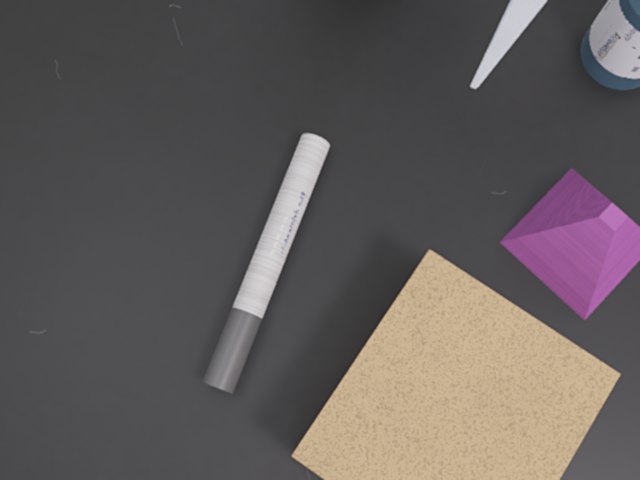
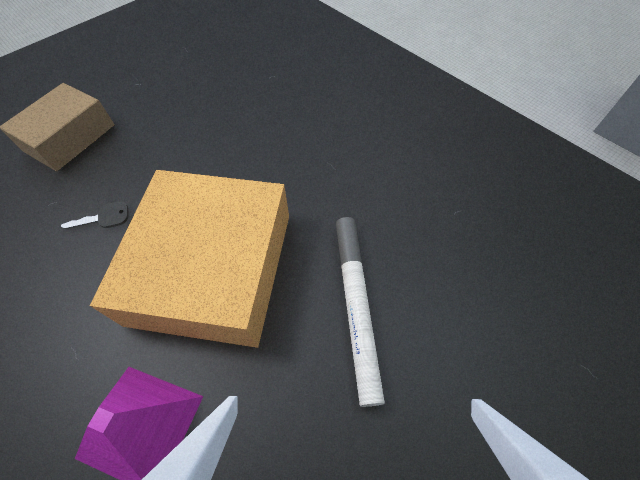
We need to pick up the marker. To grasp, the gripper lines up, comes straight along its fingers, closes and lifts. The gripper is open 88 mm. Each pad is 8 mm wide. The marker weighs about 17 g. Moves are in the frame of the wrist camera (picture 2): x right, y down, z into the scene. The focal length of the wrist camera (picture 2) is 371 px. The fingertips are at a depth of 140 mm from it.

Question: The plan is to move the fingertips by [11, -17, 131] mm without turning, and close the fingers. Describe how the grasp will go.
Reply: It's held firmly, and lifts cleanly.

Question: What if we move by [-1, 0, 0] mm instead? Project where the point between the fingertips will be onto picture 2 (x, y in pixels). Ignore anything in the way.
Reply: [352, 406]

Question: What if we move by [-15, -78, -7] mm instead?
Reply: [313, 197]
